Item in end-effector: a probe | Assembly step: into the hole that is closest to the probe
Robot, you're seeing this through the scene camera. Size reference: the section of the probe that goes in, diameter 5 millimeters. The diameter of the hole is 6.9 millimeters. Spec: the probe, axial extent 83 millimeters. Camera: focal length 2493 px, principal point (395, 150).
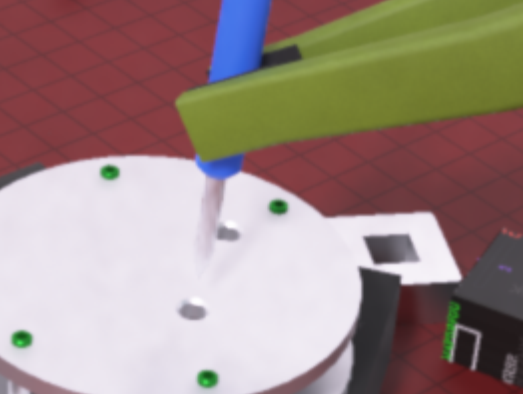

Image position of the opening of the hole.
(193, 309)

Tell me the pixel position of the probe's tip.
(198, 278)

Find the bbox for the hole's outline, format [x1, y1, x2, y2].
[179, 300, 207, 318]

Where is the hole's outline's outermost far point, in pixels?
(193, 300)

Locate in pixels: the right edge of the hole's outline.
(207, 310)

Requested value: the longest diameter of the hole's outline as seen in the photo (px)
29

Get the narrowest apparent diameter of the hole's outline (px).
17

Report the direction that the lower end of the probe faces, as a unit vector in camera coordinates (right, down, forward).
[-0.18, 0.87, 0.45]

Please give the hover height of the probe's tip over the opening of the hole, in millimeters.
8.7

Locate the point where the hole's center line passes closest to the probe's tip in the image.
(195, 280)

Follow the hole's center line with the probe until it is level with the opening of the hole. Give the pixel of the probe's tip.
(196, 307)

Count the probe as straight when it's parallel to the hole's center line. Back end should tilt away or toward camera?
toward

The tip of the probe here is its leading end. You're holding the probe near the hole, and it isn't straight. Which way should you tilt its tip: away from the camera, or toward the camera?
away

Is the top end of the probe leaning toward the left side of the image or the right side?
Right side

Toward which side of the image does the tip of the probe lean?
Left

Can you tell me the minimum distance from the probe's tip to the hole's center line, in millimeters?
1.1
